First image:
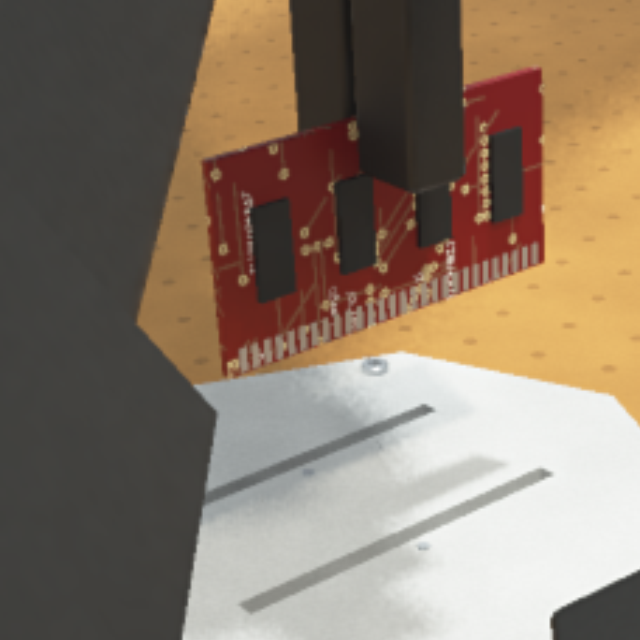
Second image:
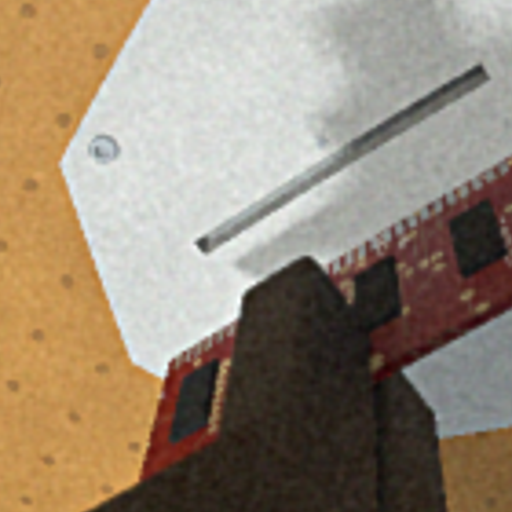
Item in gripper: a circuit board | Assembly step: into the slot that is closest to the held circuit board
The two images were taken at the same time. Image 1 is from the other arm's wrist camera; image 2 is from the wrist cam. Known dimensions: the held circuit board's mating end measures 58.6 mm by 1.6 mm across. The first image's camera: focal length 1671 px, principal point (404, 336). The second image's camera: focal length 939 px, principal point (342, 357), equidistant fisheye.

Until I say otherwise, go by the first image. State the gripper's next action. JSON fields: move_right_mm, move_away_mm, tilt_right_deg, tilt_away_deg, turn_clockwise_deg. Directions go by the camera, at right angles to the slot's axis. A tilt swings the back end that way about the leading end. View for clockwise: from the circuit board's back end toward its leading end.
{"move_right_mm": 0.2, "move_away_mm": -0.2, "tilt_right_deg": 0, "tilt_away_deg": 0, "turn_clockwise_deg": 0}
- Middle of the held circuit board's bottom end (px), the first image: (393, 316)
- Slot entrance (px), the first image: (405, 535)
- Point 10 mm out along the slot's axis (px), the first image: (403, 480)
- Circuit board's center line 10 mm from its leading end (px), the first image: (390, 253)
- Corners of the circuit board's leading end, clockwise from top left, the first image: (228, 374), (533, 262), (539, 265), (234, 377)
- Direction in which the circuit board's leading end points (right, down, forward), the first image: [0.04, 0.90, 0.43]
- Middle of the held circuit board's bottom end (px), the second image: (336, 264)
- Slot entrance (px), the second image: (336, 162)
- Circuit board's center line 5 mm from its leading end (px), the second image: (336, 282)
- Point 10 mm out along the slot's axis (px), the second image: (335, 184)
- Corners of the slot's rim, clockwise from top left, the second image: (193, 241), (480, 62), (491, 79), (205, 256)
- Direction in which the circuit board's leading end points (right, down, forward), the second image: [0.00, -0.55, 0.83]
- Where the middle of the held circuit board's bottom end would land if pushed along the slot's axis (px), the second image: (337, 163)
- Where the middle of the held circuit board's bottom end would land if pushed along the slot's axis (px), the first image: (403, 534)
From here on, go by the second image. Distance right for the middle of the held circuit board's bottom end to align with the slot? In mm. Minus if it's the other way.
-0.2
